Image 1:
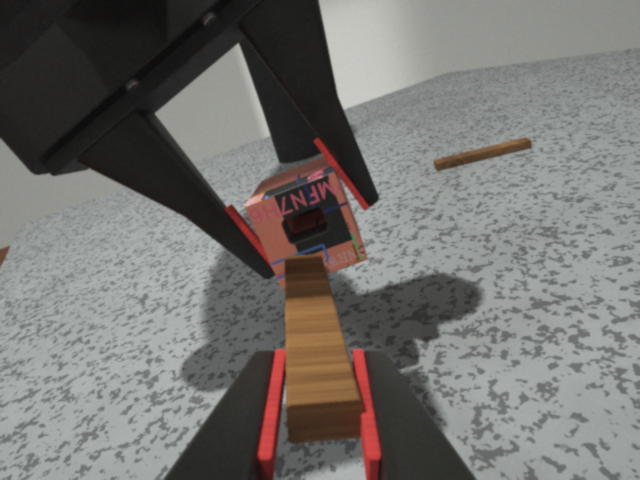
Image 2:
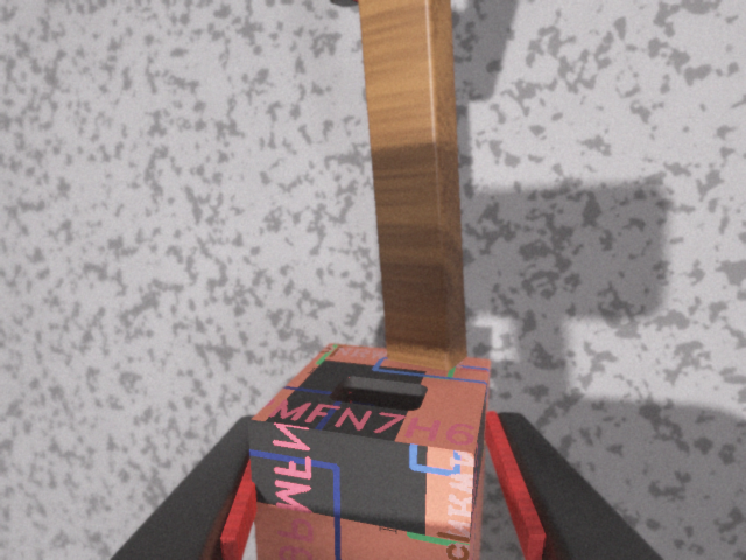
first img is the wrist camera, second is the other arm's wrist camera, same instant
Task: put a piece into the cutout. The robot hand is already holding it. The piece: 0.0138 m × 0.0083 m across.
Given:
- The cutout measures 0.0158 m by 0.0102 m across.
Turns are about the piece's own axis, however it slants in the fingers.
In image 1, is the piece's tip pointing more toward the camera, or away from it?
Away
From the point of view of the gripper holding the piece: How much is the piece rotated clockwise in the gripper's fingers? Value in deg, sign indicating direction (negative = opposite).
-2
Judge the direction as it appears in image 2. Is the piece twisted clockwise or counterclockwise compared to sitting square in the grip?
Counterclockwise
